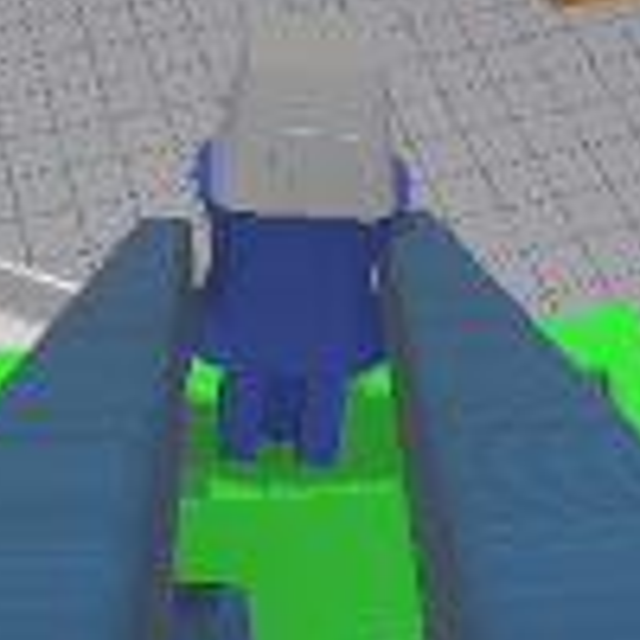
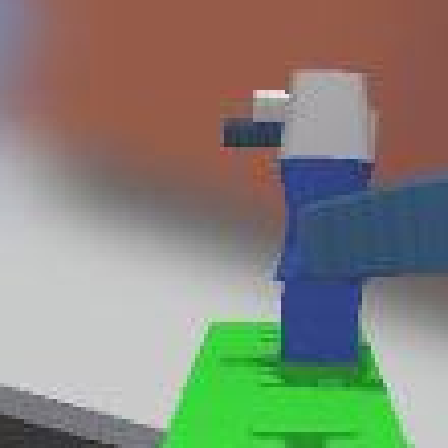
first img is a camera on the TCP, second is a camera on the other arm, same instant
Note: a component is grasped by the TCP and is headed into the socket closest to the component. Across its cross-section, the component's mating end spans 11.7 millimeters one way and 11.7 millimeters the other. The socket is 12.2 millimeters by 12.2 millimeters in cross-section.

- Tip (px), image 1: (275, 428)
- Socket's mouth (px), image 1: (230, 426)
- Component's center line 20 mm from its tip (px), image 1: (293, 264)
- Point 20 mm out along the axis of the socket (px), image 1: (212, 260)
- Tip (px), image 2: (318, 361)
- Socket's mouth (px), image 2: (301, 376)
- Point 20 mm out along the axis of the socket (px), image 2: (301, 241)
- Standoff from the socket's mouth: 1.2 mm
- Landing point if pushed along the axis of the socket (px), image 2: (317, 369)
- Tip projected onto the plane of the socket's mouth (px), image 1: (276, 438)

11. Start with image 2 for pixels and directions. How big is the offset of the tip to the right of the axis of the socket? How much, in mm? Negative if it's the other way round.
2.5

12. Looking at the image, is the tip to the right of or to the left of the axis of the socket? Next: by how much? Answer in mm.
2.5 mm right

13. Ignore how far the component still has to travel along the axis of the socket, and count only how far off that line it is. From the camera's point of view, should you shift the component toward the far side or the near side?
The near side

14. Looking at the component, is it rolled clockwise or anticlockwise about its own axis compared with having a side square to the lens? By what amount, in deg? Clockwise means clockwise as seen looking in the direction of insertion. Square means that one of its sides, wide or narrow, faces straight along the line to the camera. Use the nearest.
2° anticlockwise

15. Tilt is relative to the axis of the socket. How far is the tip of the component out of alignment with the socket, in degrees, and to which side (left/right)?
2 degrees, left

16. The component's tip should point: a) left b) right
b

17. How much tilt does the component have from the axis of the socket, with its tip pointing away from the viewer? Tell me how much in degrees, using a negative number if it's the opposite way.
-9

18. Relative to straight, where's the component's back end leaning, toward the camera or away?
It's leaning away from the camera.

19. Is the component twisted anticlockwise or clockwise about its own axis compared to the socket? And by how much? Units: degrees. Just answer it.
0°
